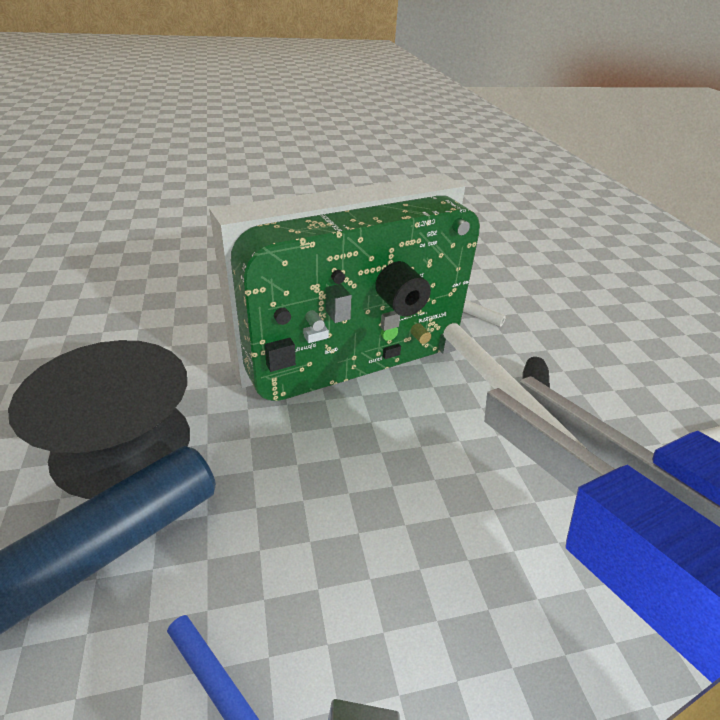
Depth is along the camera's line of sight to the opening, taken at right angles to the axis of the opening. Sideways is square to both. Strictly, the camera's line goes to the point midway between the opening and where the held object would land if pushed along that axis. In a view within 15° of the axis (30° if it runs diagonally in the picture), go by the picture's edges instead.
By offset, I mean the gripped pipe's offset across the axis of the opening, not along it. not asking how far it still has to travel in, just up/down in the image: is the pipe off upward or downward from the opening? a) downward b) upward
b
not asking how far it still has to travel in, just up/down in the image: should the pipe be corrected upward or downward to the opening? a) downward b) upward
a
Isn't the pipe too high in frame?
Yes
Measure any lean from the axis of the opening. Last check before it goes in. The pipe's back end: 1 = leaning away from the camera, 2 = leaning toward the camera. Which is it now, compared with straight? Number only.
2
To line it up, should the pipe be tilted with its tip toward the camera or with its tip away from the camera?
Tilt it 7° with its tip toward the camera.
